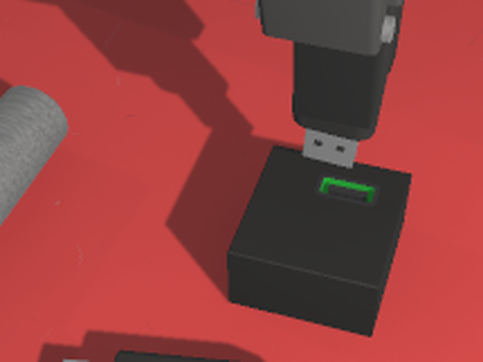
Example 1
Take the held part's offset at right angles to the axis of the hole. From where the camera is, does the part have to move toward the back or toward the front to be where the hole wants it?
front
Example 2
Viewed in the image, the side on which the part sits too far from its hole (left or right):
Left
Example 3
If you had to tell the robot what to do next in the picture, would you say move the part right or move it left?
I'd say move it right.
